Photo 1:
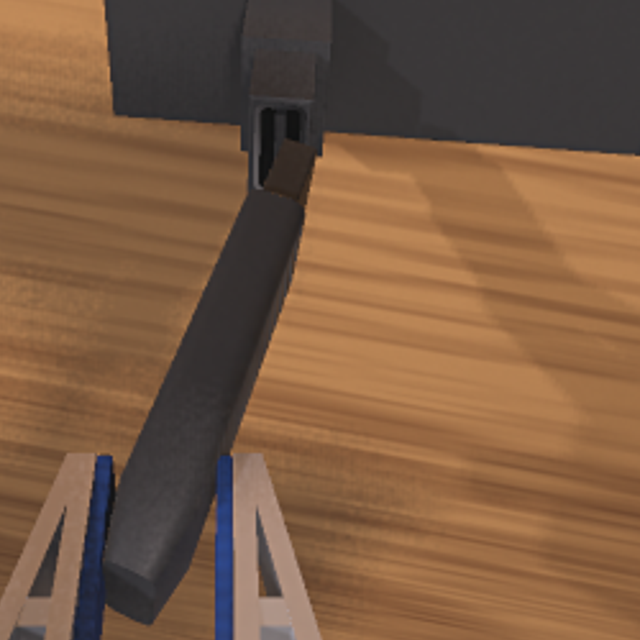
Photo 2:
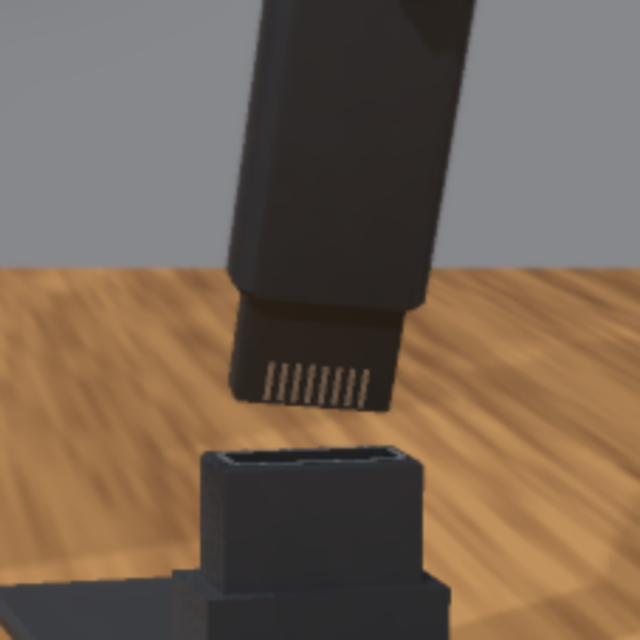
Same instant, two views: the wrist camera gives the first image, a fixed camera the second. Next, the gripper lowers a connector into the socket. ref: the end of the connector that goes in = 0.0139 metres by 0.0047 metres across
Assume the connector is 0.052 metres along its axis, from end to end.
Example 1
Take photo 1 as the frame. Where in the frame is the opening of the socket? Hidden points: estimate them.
(279, 150)
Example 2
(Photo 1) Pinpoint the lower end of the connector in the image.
(294, 177)
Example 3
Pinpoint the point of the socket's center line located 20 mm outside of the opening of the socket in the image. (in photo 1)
(268, 265)
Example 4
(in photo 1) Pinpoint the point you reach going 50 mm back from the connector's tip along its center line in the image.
(135, 574)
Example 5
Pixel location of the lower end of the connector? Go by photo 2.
(308, 398)
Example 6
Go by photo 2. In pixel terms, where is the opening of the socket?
(311, 455)
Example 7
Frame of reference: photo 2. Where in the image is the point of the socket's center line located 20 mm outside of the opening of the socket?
(313, 225)
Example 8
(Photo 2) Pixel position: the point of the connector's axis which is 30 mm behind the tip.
(359, 65)
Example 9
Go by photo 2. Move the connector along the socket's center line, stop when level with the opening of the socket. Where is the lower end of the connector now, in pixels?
(307, 451)
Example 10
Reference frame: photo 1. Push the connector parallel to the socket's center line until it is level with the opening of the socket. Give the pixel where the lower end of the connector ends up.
(296, 153)
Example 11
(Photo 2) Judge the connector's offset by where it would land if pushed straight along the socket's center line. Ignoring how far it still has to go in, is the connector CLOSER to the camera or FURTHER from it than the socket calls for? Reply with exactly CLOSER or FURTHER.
FURTHER
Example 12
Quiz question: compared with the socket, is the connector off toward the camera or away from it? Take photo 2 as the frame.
Away from it
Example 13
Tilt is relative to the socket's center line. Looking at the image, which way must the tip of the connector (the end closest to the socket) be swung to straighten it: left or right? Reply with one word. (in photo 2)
right
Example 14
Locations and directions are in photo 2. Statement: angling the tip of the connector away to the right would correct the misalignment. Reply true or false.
true
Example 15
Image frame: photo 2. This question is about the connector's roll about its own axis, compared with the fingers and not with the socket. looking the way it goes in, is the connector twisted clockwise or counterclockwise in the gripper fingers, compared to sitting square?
clockwise
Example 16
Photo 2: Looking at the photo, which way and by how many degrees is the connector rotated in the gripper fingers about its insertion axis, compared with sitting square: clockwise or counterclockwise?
clockwise, 4.6°
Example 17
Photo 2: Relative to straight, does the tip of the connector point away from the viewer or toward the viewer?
away
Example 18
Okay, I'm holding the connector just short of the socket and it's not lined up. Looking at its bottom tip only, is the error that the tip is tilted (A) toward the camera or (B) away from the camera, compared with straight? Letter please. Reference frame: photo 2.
B
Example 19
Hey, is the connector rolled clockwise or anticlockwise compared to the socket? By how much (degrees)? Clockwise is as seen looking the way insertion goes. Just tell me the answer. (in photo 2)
Clockwise, 5.7°
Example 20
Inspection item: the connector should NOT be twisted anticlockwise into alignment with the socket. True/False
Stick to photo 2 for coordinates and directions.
False
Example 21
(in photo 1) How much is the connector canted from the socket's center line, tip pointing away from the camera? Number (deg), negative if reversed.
-4.4
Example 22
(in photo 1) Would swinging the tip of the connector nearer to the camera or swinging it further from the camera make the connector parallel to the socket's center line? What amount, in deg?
Further, 4.4°
